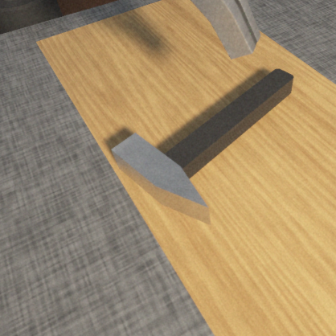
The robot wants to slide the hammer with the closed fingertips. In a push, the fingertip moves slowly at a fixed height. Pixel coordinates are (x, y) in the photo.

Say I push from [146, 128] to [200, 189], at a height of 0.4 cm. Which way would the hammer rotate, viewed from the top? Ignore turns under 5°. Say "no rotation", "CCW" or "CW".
CW
